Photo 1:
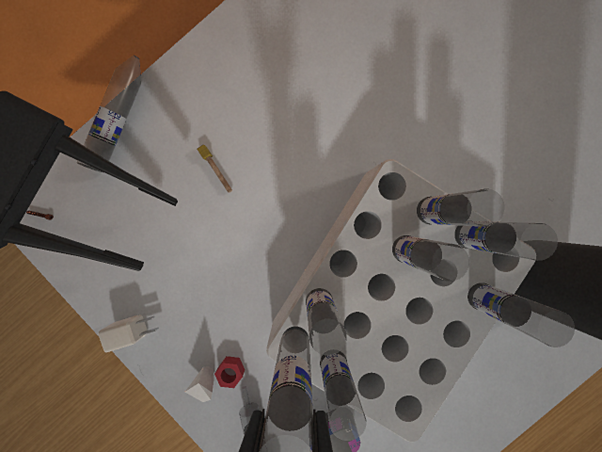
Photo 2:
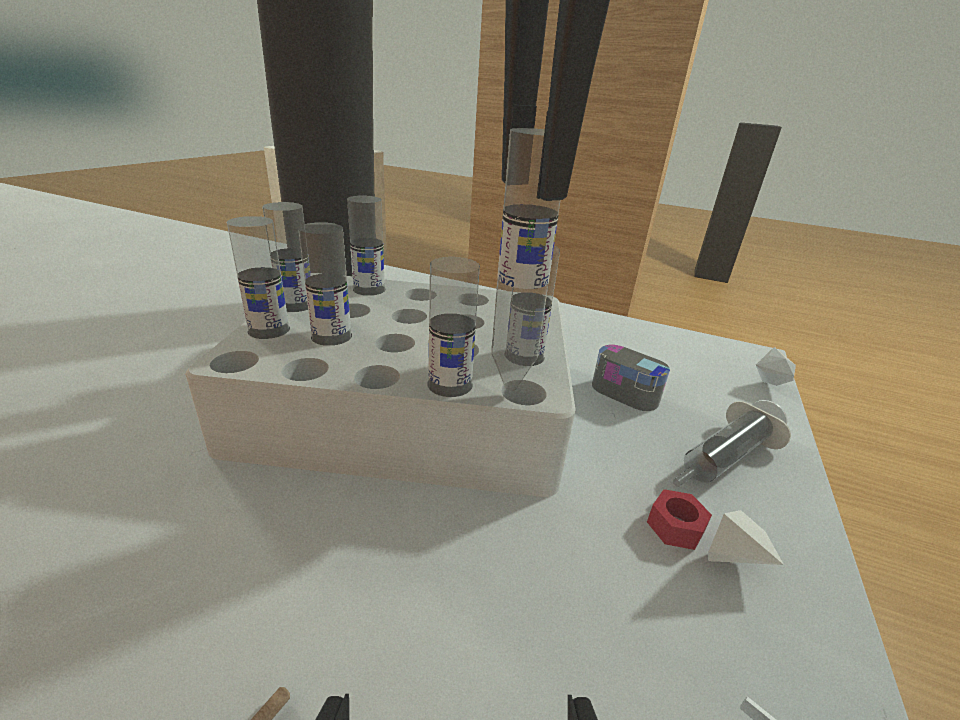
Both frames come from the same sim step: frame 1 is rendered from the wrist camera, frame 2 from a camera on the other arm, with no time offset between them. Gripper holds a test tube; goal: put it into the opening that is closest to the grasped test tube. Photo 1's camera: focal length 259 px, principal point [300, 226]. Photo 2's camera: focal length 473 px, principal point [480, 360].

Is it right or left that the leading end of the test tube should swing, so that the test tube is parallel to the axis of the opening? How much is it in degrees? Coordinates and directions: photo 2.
0 degrees
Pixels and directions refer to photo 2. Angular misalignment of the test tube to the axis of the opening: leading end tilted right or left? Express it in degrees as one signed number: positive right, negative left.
0
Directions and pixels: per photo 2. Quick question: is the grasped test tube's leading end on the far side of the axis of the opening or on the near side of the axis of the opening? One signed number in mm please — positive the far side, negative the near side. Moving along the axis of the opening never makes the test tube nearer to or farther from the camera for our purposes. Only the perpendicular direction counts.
-4.7
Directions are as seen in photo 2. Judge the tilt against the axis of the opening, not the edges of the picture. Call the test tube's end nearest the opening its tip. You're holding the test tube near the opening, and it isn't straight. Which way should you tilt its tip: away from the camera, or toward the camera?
toward
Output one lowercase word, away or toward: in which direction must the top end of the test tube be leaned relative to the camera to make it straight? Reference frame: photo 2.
away
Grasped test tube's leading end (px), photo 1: [295, 332]
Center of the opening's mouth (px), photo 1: [295, 339]
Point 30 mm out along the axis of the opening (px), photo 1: [295, 358]
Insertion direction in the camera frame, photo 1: [-0.01, -0.03, 1.00]
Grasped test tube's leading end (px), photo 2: [510, 387]
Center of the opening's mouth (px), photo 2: [523, 392]
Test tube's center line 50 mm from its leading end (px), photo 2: [520, 299]
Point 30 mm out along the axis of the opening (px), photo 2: [530, 342]
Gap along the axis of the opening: 4.5 mm
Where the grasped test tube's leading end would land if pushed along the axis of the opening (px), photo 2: [509, 395]
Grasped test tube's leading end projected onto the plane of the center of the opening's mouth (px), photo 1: [295, 330]
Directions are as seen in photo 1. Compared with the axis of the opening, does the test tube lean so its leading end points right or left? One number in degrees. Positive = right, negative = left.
1
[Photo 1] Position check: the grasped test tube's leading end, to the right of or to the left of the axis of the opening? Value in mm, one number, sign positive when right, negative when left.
0.0
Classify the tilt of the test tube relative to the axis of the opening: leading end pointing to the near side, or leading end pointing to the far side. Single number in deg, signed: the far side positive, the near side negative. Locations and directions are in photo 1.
1
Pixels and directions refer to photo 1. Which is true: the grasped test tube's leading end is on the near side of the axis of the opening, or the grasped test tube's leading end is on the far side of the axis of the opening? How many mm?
Near side, 8.6 mm
